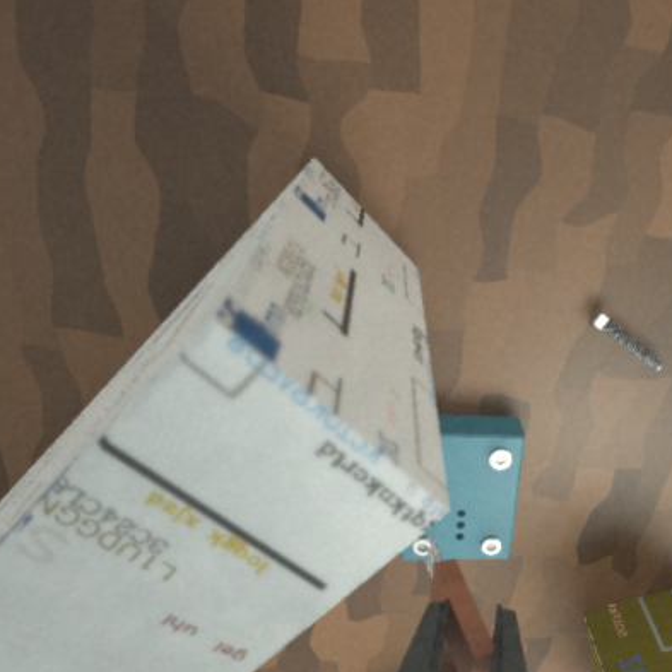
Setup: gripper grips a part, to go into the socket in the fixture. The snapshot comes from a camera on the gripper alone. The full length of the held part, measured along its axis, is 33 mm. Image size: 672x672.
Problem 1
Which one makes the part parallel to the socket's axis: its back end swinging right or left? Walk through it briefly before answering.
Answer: Tip at (429, 549)
30 mm back along its center line: (476, 661)
If it were straight, that would be at (437, 651)
The difference has a component of 37.3 px right
At about 5.51 px/mm, that's 37.3 / 5.51 = 6.8 mm
Its back end leans asin(6.8 / 30) = 13° that way, so its tip points left
Answer: left
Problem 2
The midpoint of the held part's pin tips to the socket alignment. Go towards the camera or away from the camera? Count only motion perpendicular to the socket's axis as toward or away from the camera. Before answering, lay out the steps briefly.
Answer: Tip at (429, 549), socket at (460, 525)
Gap along the axis ≈ 19.5 mm
Pushed straight in, it lands at (425, 499)
Its miss has a component of 29.4 px towards the camera
Scale that way ≈ 3.39 px/mm
Offset = 29.4 / 3.39 = 8.7 mm
Answer: away
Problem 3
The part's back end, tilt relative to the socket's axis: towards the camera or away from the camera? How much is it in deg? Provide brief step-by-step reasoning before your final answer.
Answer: If it were straight, the part would be seen about 38° from end-on
It's seen about 49° from end-on
Its back end leans 49 - 38 = 11° away from the camera, so its tip points towards the camera
Answer: away, 11°
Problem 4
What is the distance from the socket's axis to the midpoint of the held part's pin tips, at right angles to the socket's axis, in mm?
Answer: 11.6 mm
